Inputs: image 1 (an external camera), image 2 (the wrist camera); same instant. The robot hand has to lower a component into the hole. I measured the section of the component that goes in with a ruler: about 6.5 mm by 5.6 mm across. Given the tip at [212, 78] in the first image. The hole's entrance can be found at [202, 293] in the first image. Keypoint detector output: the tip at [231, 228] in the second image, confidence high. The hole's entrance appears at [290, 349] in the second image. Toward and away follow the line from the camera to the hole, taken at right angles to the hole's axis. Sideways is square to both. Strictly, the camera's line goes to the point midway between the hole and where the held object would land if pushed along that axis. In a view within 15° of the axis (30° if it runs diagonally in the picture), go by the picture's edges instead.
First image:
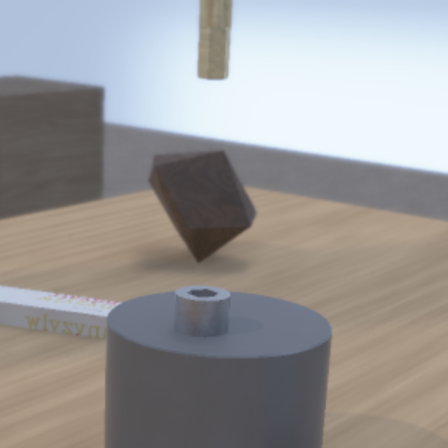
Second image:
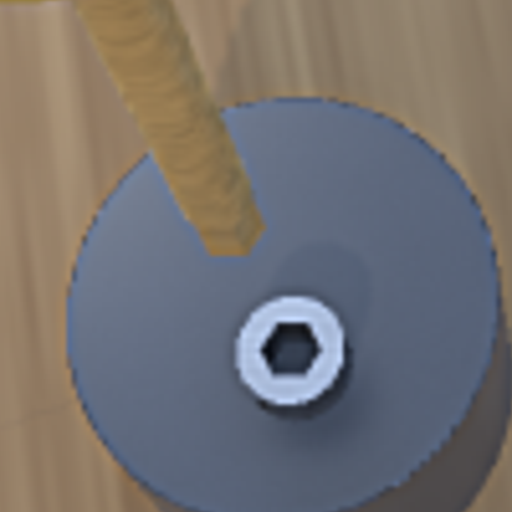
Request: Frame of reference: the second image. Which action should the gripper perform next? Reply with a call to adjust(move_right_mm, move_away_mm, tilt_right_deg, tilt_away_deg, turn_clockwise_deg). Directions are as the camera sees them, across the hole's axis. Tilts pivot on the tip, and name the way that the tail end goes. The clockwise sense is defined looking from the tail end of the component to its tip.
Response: adjust(0.1, -0.1, 0, 0, 0)
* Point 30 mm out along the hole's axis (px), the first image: [209, 148]
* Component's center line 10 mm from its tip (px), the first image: [215, 25]
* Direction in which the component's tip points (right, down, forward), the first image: [-0.05, 0.94, 0.34]
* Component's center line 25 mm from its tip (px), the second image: [189, 140]
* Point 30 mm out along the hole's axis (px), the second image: [252, 270]
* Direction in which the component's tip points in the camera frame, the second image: [0.00, 0.47, 0.88]
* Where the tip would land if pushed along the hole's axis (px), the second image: [289, 349]
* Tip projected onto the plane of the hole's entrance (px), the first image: [202, 292]
